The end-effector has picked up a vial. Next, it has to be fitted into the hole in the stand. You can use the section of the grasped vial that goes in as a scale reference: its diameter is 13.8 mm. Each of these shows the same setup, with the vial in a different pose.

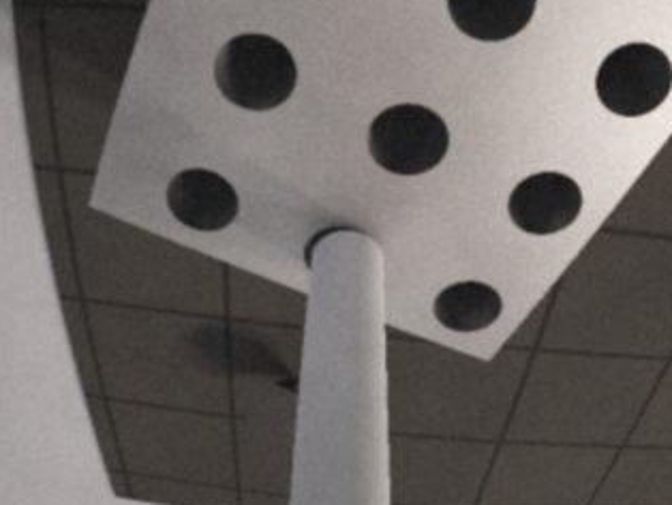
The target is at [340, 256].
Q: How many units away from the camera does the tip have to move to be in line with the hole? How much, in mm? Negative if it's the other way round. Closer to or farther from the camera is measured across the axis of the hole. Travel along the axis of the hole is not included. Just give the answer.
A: +0.7
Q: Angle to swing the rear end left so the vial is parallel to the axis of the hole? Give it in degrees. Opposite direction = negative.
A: +2
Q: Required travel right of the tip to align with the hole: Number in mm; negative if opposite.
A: -1.5
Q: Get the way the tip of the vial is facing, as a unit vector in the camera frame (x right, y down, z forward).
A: [-0.04, -0.59, 0.81]

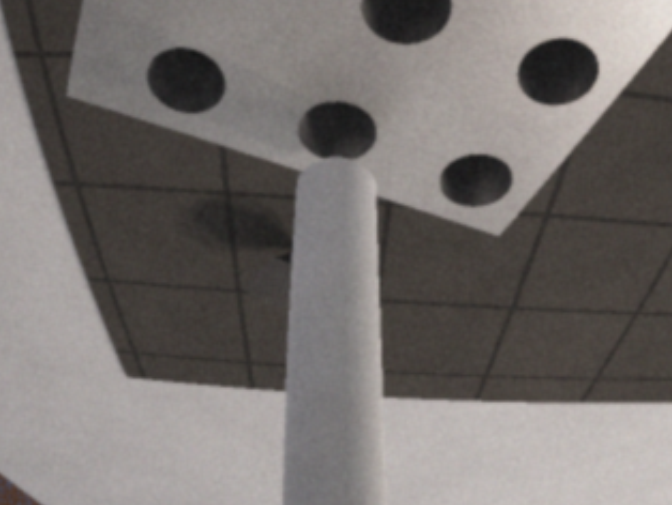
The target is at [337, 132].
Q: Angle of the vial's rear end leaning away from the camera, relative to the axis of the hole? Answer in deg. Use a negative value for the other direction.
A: +3
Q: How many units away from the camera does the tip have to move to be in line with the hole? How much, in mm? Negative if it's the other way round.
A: -3.3
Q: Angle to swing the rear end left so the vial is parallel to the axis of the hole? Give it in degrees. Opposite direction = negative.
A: +3
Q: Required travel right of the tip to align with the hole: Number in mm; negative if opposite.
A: -0.7
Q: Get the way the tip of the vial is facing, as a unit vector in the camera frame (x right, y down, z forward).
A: [-0.05, -0.78, 0.63]

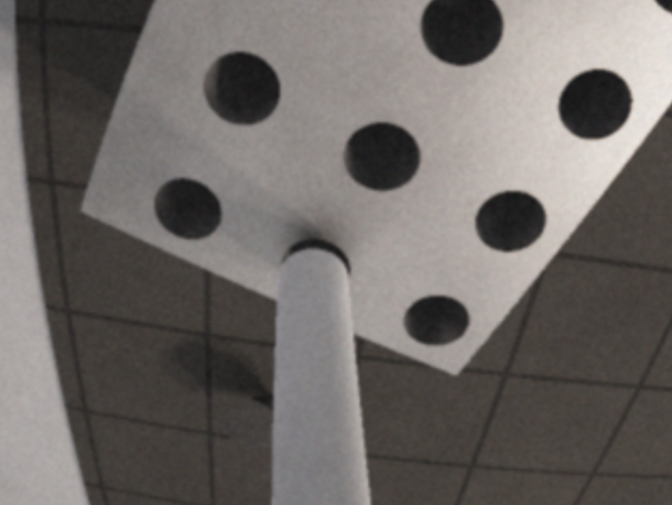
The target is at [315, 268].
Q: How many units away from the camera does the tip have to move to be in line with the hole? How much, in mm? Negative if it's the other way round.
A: +2.0
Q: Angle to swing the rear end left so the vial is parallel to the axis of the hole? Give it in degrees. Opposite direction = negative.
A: +7
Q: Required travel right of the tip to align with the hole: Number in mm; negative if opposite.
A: +0.4
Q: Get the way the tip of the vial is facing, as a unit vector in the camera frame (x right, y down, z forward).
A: [-0.12, -0.54, 0.84]

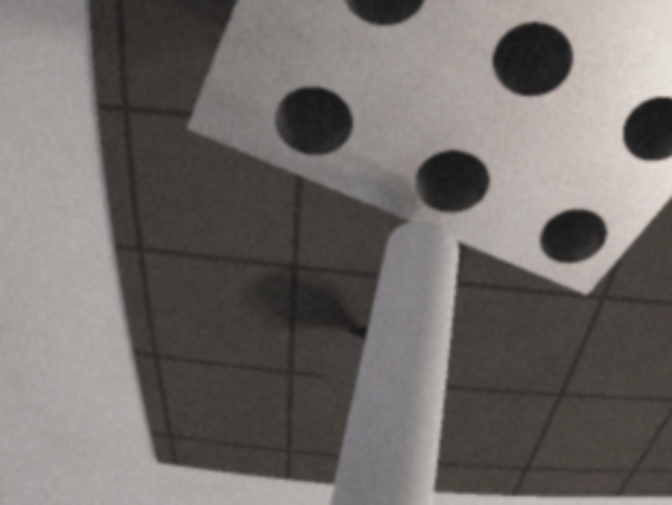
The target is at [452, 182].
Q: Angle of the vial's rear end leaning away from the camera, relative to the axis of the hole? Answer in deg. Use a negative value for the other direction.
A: 0
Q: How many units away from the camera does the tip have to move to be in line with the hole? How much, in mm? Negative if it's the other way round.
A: -9.4
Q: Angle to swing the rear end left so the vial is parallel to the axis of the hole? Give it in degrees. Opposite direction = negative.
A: -7
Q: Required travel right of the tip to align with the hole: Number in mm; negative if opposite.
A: +6.4
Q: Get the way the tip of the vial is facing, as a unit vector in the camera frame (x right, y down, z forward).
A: [0.12, -0.61, 0.78]

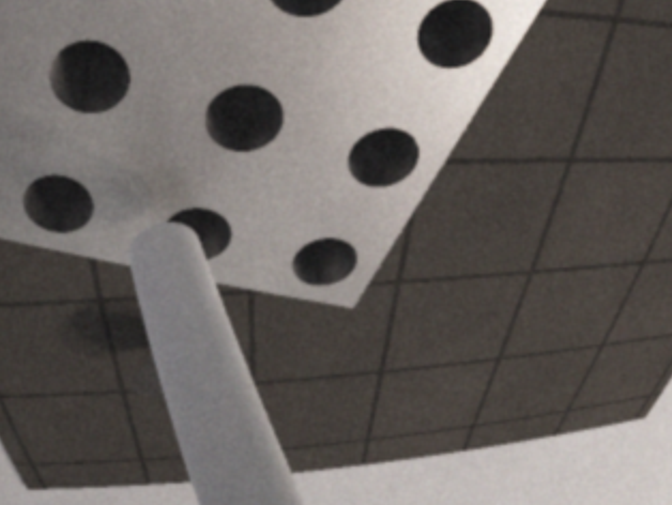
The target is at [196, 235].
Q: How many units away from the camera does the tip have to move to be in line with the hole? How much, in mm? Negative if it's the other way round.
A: +5.7
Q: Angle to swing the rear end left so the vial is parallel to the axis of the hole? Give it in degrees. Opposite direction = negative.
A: +12
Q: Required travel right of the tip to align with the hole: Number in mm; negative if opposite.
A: +6.6
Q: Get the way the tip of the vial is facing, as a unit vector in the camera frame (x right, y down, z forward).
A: [-0.43, -0.61, 0.66]

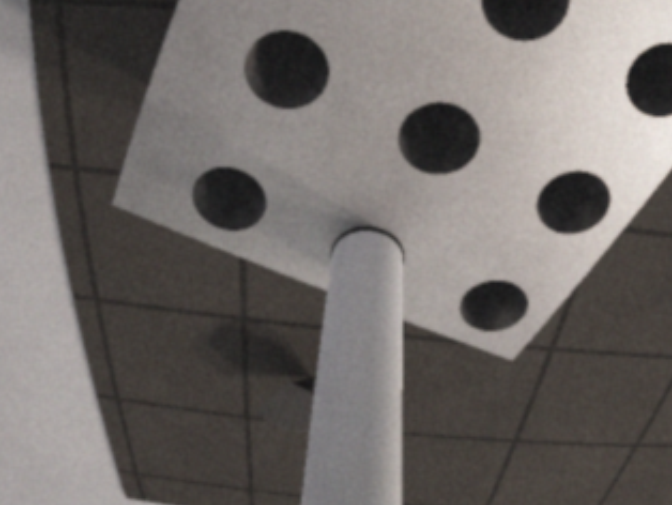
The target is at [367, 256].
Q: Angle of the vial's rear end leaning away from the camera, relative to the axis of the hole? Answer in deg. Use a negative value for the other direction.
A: 0
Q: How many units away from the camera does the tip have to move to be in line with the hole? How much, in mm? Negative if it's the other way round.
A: 0.0
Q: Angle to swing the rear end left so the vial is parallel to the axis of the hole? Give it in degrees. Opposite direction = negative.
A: 0
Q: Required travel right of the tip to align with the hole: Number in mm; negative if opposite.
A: 0.0
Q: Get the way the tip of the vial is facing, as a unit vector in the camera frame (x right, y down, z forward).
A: [0.00, -0.59, 0.81]
